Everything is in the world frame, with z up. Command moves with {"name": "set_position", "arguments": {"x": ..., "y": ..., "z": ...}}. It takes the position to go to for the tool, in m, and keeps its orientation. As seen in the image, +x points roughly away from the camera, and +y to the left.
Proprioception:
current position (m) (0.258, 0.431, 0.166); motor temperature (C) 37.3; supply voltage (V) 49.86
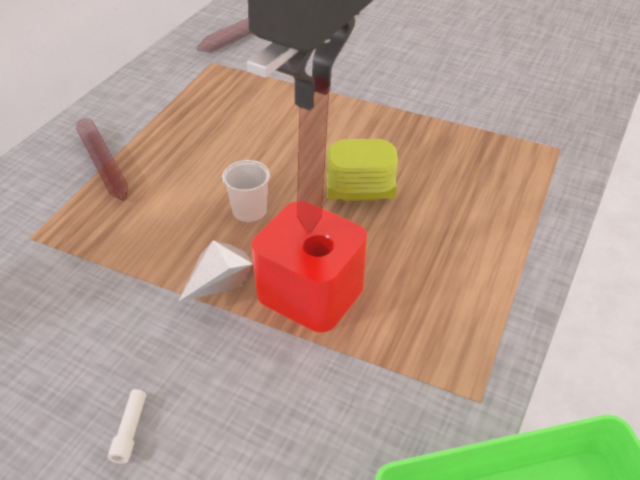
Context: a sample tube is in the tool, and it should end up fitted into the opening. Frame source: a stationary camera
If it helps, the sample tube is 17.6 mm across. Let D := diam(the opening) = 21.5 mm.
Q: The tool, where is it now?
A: (0.258, 0.431, 0.166)
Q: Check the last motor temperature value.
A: 37.3 C
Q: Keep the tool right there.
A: {"name": "set_position", "arguments": {"x": 0.258, "y": 0.431, "z": 0.166}}
